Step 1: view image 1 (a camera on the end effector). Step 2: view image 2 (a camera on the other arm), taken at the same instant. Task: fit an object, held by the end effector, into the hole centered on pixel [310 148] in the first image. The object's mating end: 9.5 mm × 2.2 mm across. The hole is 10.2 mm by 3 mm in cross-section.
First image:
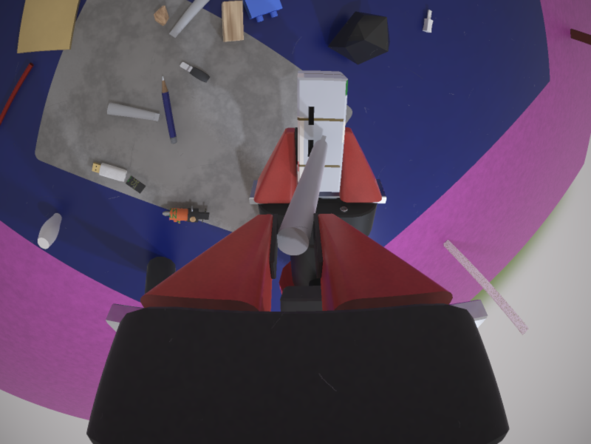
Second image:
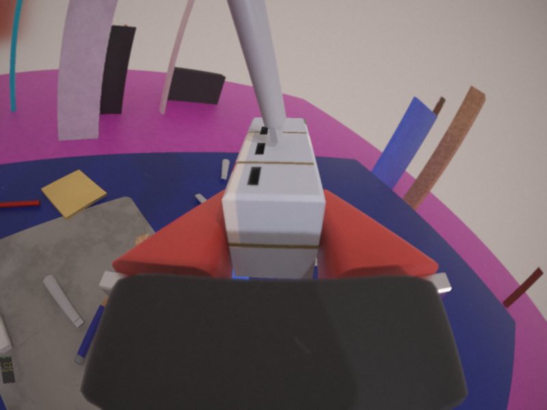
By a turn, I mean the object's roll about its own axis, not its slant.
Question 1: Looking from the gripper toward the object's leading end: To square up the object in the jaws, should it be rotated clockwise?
No
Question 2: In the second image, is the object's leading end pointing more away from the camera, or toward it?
Away
